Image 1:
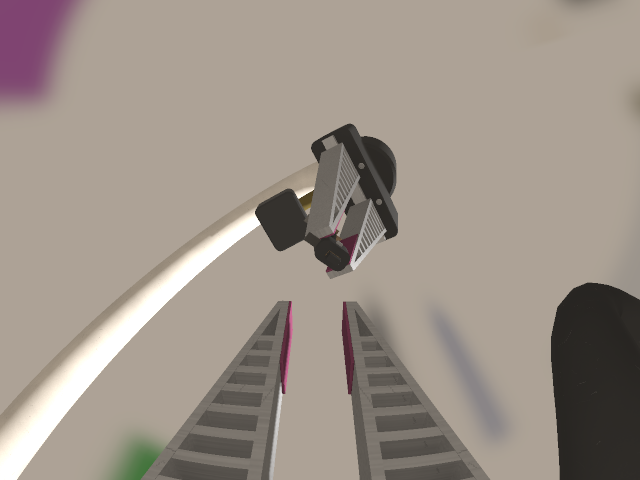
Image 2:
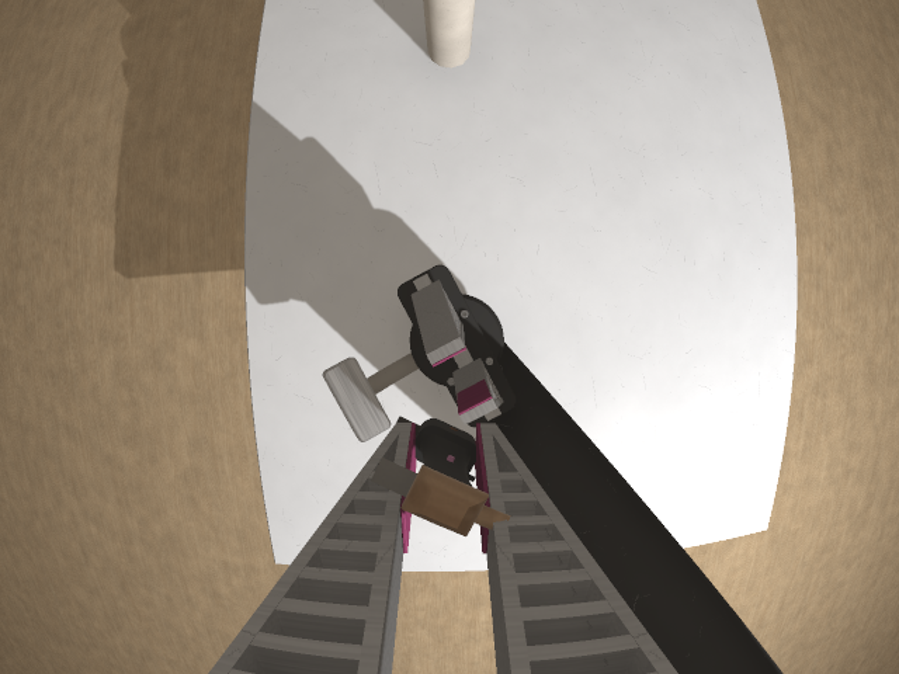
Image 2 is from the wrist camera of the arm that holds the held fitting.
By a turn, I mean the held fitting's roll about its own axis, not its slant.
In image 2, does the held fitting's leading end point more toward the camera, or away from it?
Away
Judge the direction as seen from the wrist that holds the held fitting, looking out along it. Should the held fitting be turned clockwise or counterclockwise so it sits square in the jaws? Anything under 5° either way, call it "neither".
Counterclockwise
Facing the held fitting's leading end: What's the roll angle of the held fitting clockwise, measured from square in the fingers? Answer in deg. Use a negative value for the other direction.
-25.1
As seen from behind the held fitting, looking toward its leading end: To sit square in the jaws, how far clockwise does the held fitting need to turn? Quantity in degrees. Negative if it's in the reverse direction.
-25.1
